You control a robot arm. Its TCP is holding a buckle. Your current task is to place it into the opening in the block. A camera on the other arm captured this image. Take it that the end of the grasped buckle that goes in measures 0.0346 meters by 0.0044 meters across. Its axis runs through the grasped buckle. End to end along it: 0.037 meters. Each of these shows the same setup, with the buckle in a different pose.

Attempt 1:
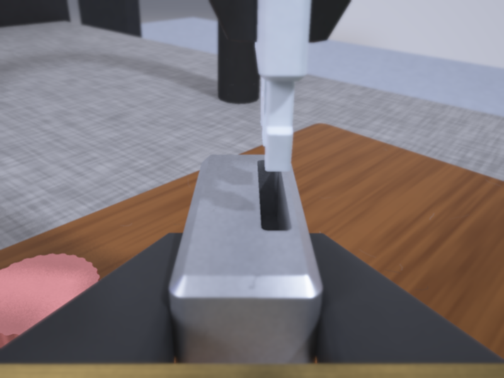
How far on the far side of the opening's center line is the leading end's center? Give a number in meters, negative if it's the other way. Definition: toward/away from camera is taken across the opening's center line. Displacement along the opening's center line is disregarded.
0.0000
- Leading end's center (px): (273, 142)
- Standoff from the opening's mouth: 0.0107 m

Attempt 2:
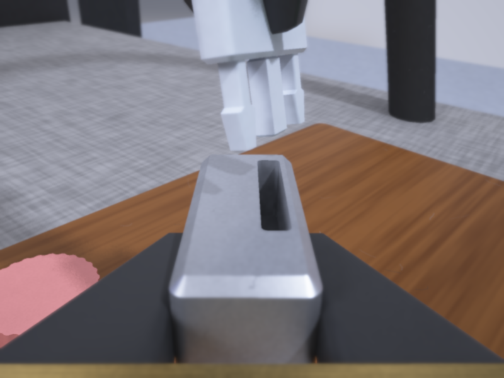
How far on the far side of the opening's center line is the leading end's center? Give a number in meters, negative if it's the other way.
0.0053
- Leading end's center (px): (272, 134)
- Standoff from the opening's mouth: 0.0110 m

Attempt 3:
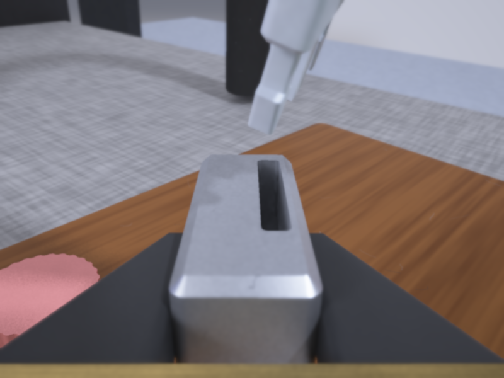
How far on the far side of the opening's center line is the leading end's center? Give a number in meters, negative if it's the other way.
-0.0015
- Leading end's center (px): (285, 91)
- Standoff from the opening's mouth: 0.0219 m

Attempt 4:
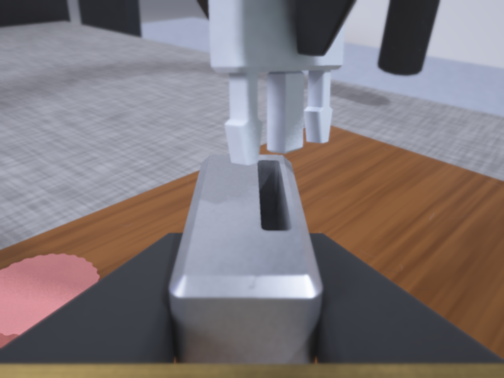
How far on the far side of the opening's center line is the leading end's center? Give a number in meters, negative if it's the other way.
0.0005
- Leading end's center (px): (285, 150)
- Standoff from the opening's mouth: 0.0090 m

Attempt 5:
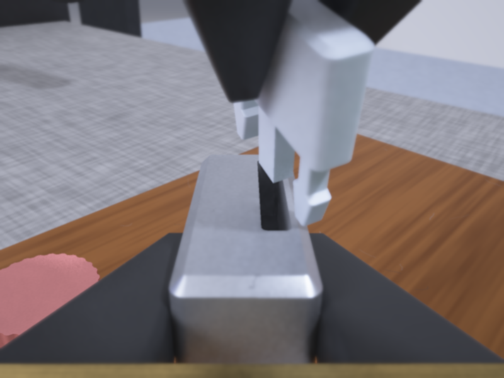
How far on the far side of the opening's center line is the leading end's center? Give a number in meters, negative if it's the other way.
-0.0028
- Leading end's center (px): (275, 170)
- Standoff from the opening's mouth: 0.0056 m

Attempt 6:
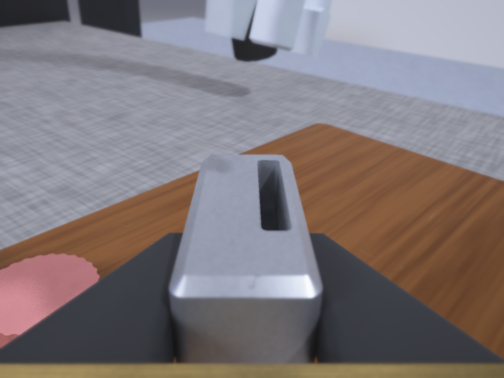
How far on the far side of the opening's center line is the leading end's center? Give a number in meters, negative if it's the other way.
-0.0158
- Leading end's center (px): (271, 46)
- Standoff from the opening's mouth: 0.0318 m

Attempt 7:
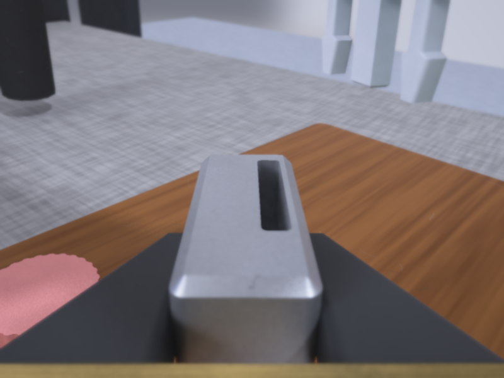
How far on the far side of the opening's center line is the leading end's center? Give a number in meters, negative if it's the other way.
0.0031
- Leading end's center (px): (369, 84)
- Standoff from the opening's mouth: 0.0230 m

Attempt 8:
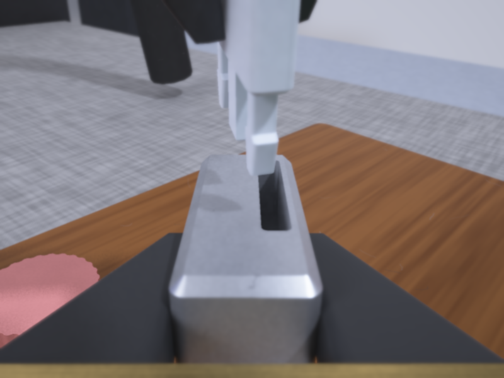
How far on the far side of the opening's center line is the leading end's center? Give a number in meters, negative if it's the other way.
-0.0008
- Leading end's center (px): (243, 132)
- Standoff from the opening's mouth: 0.0131 m
